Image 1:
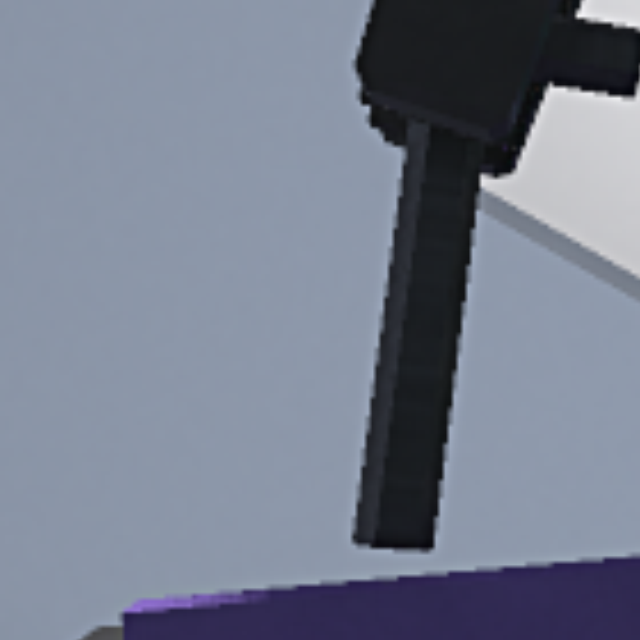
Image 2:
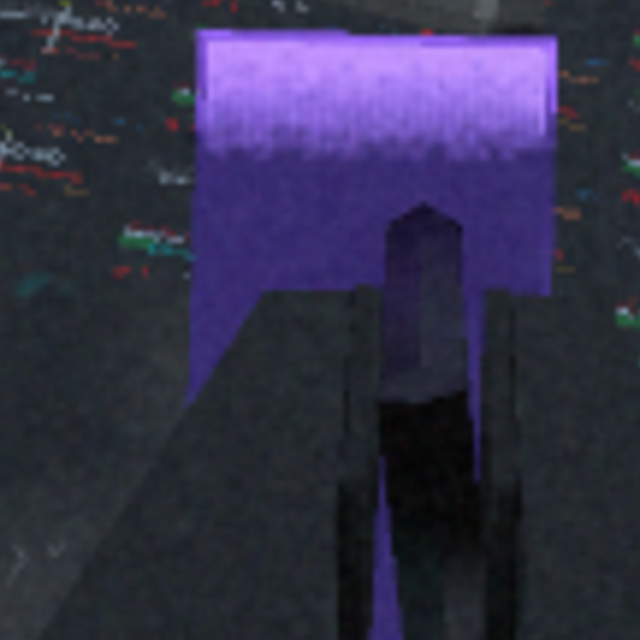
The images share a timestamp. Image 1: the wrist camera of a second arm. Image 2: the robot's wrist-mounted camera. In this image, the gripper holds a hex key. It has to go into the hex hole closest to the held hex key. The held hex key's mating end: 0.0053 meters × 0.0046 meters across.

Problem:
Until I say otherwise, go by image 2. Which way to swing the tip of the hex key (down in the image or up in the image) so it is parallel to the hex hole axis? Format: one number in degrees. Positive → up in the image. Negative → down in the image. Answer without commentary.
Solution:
-10

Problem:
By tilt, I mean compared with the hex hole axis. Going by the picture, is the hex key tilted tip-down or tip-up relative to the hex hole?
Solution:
tip-up

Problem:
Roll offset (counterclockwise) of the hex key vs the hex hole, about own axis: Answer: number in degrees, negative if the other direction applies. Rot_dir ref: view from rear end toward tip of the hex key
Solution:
8

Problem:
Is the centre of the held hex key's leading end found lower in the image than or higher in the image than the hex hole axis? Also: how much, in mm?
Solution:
higher, 0.1 mm
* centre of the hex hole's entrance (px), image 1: [396, 578]
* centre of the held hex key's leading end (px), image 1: [392, 549]
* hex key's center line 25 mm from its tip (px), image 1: [440, 185]
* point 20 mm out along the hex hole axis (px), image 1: [380, 282]
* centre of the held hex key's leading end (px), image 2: [423, 246]
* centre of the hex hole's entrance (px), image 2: [423, 246]
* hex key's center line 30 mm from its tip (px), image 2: [425, 396]
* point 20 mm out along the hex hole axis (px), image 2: [423, 274]
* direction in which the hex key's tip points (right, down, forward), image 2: [0.02, -0.11, 0.99]
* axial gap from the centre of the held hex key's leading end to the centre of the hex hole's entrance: 2.0 mm
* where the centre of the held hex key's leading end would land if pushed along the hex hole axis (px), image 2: [423, 244]
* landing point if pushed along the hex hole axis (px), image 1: [394, 578]

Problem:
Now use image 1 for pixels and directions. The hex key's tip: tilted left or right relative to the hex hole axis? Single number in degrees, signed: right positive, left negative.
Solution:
-10

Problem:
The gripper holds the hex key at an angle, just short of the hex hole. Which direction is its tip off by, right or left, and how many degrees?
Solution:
Left, 10 degrees
